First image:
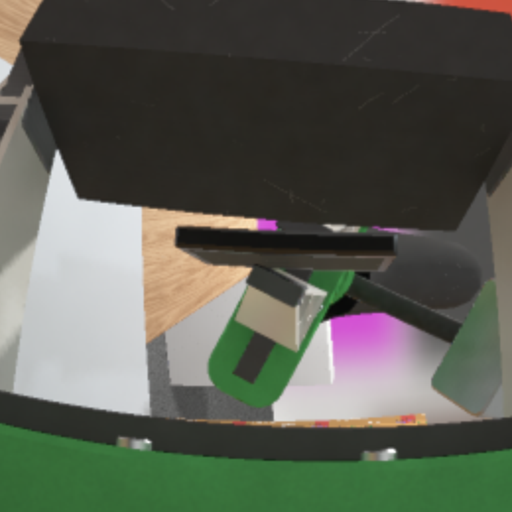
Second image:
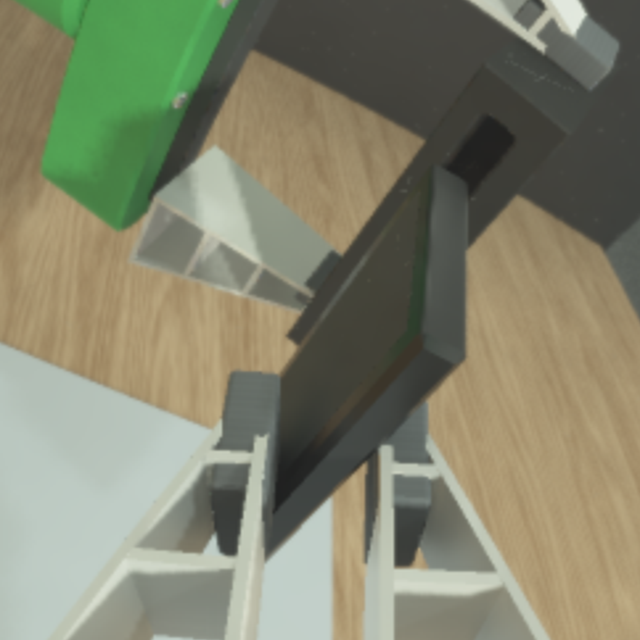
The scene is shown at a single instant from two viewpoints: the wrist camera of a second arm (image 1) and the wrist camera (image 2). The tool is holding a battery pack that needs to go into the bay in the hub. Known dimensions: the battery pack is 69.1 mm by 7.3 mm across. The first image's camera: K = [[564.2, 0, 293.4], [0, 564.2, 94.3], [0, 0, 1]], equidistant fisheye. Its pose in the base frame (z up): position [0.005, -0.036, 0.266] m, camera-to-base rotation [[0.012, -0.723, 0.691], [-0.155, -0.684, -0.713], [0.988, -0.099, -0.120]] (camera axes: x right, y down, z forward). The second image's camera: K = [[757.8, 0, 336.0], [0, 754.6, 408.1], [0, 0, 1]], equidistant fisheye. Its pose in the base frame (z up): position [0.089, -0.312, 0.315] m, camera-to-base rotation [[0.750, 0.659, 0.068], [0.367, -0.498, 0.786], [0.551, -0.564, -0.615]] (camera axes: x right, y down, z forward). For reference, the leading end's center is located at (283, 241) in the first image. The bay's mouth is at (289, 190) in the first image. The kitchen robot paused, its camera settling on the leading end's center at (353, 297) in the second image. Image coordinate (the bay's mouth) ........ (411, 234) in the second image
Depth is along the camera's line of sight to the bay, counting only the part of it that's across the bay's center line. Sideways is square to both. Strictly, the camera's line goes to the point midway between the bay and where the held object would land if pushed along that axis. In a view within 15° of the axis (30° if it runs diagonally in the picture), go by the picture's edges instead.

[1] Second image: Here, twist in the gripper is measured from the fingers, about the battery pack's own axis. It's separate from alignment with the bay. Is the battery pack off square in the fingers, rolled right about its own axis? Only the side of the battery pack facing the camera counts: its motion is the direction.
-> Yes

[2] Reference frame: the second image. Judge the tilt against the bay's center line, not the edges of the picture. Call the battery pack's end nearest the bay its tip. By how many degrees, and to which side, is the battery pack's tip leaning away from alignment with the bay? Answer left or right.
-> 19 degrees, left

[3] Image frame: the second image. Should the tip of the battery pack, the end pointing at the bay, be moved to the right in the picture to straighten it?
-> Yes
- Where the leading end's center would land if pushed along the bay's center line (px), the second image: (411, 234)
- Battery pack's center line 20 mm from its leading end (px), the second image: (340, 367)
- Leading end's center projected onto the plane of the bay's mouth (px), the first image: (289, 190)
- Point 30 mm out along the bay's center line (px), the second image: (348, 303)
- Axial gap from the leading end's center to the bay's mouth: 27.9 mm
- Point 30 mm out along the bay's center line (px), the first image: (283, 244)
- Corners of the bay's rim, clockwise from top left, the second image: (483, 112), (516, 139), (356, 331), (330, 310)

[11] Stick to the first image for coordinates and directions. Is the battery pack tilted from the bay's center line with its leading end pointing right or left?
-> Left
